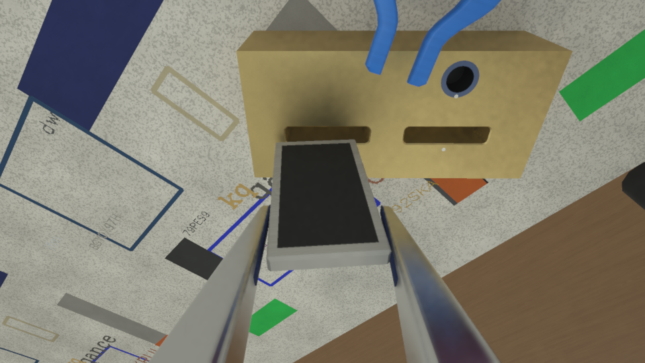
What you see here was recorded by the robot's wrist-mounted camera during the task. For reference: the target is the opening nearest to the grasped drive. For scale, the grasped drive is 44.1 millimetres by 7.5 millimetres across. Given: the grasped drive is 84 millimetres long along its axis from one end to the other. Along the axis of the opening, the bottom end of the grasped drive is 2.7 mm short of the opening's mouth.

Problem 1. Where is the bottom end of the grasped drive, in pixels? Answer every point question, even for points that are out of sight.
(315, 145)
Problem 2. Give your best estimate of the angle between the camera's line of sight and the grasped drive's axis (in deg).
29
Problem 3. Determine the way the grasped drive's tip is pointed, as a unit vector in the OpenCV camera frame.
[-0.08, -0.58, 0.81]
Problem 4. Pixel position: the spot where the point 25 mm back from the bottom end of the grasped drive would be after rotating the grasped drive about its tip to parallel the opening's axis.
(314, 170)
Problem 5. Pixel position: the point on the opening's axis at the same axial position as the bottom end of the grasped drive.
(327, 137)
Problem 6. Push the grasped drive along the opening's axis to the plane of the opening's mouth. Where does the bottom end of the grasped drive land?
(315, 143)
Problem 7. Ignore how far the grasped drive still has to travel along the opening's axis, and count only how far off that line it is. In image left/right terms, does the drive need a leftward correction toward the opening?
No
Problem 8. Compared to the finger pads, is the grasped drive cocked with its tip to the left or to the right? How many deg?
5 degrees left
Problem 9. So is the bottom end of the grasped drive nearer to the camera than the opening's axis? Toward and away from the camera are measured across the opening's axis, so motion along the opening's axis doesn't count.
No
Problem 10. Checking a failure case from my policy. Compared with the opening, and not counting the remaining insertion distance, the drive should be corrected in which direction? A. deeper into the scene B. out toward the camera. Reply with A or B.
B
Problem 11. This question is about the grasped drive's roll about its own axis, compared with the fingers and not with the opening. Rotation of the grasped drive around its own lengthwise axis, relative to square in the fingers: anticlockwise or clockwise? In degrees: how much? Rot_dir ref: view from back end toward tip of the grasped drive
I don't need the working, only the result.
0 degrees
